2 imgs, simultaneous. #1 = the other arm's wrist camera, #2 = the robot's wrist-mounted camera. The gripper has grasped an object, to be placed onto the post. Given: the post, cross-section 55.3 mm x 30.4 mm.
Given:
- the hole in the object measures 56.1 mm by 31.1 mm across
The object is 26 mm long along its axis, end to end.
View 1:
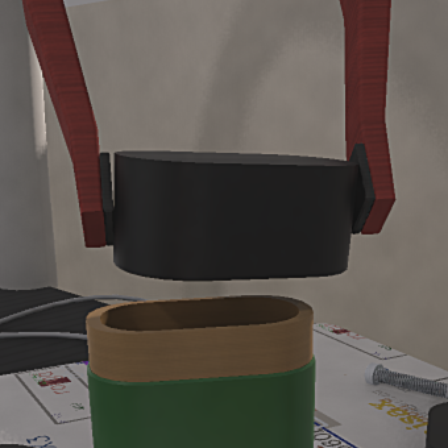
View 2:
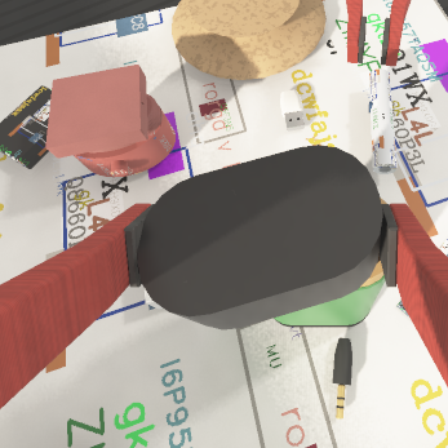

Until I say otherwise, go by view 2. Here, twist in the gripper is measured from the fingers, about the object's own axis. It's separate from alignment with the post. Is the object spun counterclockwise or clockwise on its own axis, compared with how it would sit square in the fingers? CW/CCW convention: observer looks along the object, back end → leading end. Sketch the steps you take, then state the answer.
Across its leading end, its midline runs from [178, 280] to [376, 223]
Square in the fingers, that would run from [180, 253] to [381, 249]
So it's rolled about 15° counterclockwise
Answer: counterclockwise
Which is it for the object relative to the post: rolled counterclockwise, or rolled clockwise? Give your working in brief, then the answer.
Across its leading end, its midline runs from [178, 280] to [376, 223]
Matched to the post, that would run from [180, 253] to [381, 249]
So it's rolled about 15° counterclockwise
Answer: counterclockwise
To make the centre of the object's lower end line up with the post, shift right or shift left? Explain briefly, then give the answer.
Leading end at [279, 251], post at [313, 231]
Gap along the axis ≈ 9.5 mm
Pushed straight on, it lands at [282, 259]
Its miss has a component of 36.3 px left
Scale that way ≈ 3.15 px/mm
Offset = 36.3 / 3.15 = 11.5 mm
Answer: right
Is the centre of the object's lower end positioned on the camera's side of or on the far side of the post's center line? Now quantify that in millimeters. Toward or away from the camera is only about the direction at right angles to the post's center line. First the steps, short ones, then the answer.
View 2: leading end at [279, 251], post at [313, 231]
View 1: leading end at [232, 264], post at [199, 312]
Let g be the gap along the axis, d the offset away from view 2's camera, and s the offset to the right in view 2
s ≈ -11.5 mm
In view 2 it looks -4.4 mm out along the axis: 0.31 g + 0.94 d + 0.12 s = -4.4
In view 1 it looks 11.8 mm out along the axis: 0.97 g - 0.24 d - 0.09 s = 11.8
Solving: g = 9.5 mm, d = -6.4 mm
Answer: 6.4 mm to the camera's side
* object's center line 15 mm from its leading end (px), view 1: [236, 204]
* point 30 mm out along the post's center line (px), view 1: [196, 186]
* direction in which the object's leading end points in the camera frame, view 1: [-0.05, 0.94, 0.35]
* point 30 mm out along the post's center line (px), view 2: [309, 196]
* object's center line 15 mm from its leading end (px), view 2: [268, 236]
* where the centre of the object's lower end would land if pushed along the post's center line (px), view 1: [233, 301]
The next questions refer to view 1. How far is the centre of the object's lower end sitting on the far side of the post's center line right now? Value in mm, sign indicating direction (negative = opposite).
+10.1
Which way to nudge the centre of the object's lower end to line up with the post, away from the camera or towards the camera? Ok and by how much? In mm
10.1 mm towards
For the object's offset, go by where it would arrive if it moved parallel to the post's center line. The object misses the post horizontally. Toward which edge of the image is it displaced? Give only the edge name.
right
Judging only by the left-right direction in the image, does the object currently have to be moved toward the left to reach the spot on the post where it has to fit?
Yes
